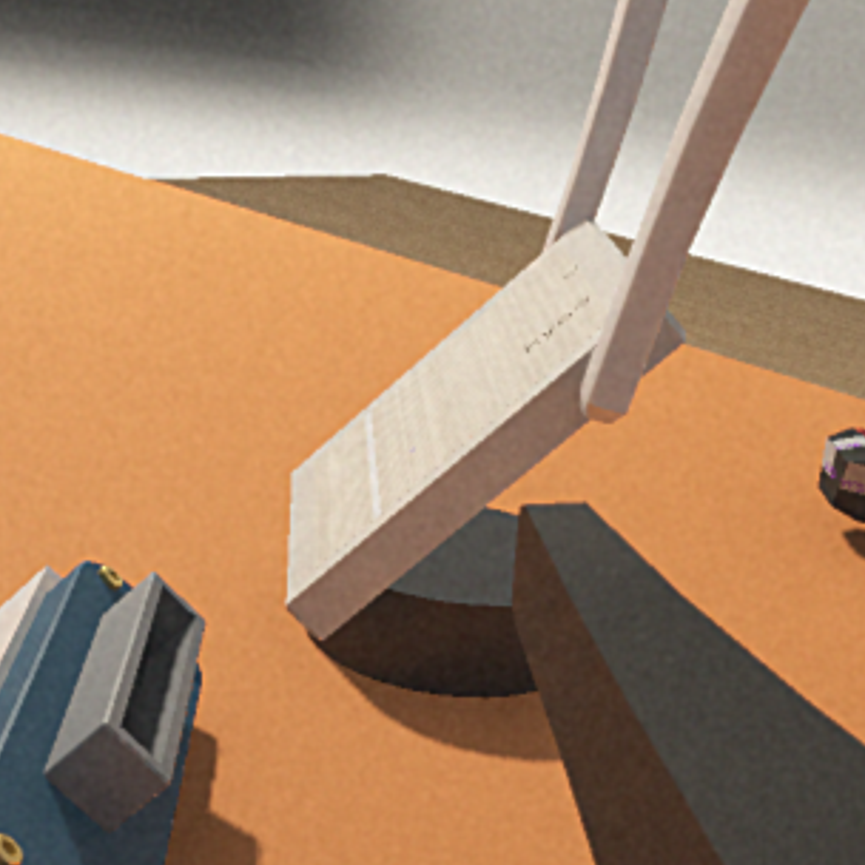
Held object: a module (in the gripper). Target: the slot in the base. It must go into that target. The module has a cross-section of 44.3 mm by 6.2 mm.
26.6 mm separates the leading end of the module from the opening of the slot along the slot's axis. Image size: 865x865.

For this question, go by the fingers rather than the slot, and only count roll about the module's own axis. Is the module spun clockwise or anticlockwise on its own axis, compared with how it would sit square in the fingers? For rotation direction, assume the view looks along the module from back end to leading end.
anticlockwise

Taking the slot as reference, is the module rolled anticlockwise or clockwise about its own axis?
anticlockwise

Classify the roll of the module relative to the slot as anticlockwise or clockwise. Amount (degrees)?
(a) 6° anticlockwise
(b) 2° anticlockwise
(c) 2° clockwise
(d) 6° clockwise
b

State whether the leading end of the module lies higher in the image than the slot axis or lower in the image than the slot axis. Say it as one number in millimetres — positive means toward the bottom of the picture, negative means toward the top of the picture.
0.5

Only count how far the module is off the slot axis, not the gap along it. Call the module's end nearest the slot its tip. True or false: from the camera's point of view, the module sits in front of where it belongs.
True
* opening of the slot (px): (162, 666)
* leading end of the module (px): (302, 552)
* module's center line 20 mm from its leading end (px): (420, 451)
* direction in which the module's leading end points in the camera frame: [-0.74, 0.60, 0.30]
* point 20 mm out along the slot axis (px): (269, 574)
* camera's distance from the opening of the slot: 20.9 cm
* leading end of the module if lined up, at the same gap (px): (306, 543)
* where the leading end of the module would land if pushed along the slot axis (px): (155, 676)
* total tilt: 0°
